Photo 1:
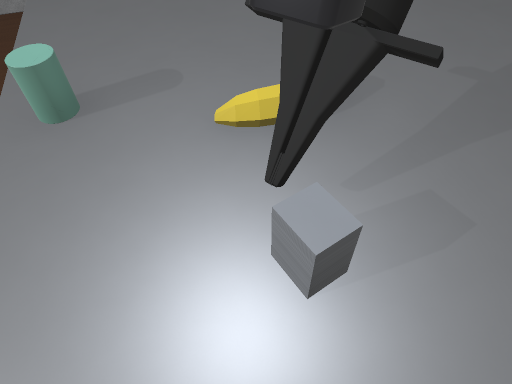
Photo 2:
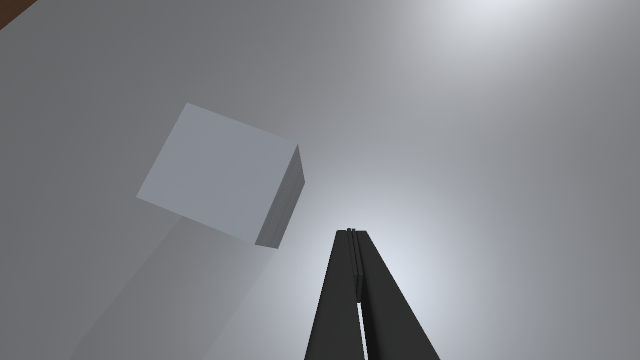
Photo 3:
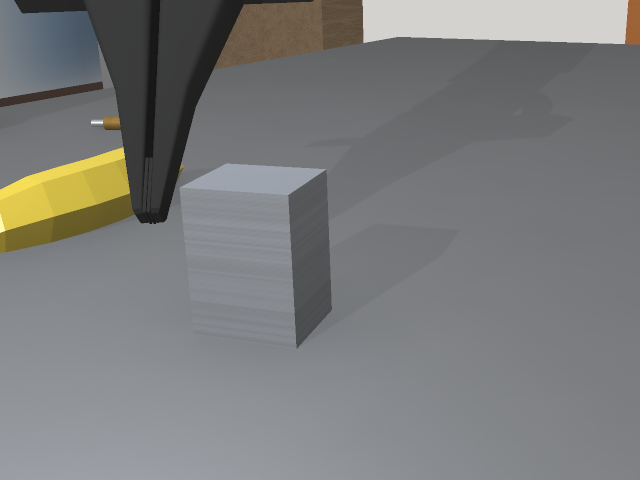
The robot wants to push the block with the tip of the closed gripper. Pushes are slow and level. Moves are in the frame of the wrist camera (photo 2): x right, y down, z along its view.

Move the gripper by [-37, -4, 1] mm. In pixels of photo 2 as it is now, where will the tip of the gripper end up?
[234, 229]

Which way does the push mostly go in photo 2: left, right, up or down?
left

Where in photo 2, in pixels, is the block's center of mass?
[240, 188]

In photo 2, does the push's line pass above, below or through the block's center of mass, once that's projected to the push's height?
Below it

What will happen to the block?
It slides, and turns clockwise by about 30° (seen from above).

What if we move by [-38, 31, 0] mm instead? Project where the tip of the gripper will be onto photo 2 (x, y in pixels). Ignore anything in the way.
[230, 339]

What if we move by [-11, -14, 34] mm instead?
[316, 193]

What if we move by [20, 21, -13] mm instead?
[428, 326]

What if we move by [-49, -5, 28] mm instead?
[224, 215]

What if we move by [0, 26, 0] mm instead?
[350, 323]

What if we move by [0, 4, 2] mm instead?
[349, 252]

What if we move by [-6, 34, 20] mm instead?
[328, 320]
